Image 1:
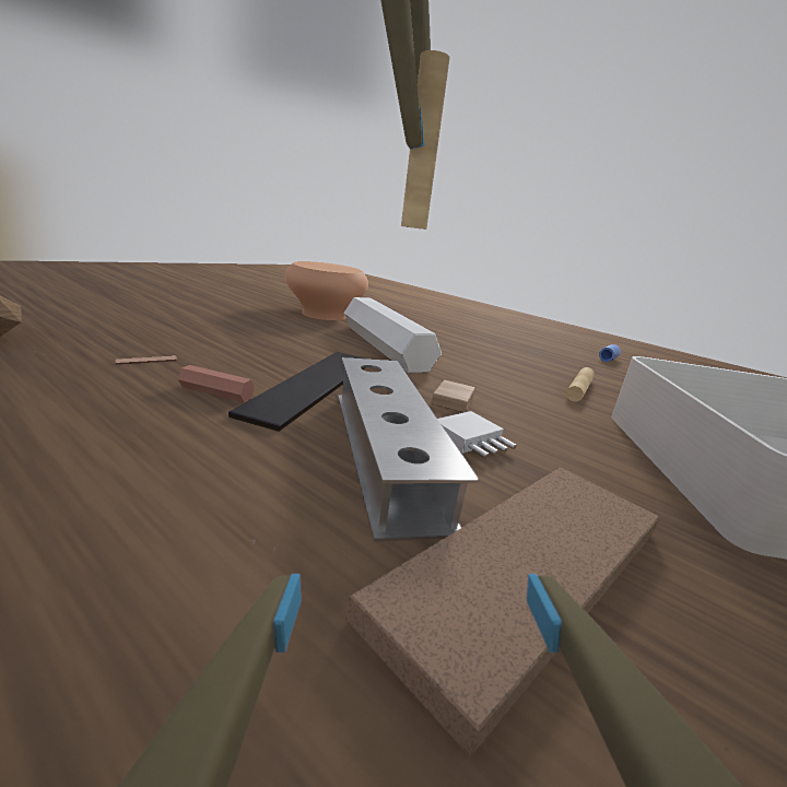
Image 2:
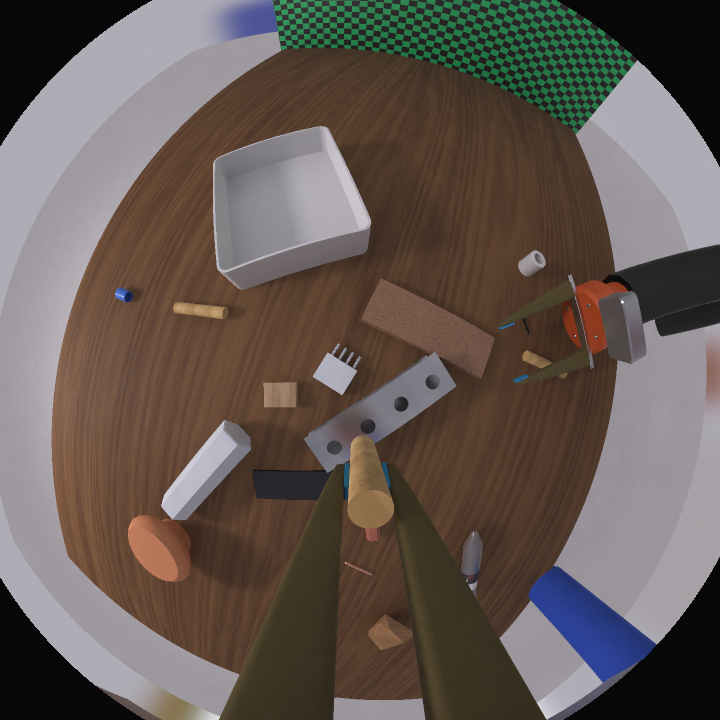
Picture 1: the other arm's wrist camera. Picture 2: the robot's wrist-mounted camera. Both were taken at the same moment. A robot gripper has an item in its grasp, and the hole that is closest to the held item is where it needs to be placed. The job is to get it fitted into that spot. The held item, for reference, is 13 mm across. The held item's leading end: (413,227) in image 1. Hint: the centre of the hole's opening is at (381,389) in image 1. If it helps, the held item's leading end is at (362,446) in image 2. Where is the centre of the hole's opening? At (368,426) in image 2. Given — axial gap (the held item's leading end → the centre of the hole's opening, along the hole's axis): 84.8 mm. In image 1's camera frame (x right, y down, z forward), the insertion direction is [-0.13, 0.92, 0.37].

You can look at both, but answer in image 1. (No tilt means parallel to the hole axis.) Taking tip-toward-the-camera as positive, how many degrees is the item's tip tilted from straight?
2 degrees

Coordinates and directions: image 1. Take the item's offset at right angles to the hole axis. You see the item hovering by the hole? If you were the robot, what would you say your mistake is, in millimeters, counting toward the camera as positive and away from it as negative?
-7.7 mm

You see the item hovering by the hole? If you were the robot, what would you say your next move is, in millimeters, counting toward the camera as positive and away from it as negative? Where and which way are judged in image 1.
+7.7 mm

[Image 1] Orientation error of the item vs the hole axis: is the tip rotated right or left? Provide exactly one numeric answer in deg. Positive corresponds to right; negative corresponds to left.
+1

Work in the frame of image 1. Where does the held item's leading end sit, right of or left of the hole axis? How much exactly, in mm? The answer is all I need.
Right, 5.1 mm

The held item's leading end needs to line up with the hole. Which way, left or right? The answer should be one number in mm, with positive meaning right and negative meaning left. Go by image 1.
-5.1
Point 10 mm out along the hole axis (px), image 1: (383,372)
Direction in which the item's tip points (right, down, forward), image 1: [-0.12, 0.93, 0.34]
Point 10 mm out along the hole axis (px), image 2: (368,428)
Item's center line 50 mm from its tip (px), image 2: (367,482)
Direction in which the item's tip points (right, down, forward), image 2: [0.00, 0.07, 1.00]
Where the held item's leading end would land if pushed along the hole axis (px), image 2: (357,423)
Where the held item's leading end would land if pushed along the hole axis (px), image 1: (391,386)

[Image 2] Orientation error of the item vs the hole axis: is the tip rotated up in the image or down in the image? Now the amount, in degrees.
Up, 1°
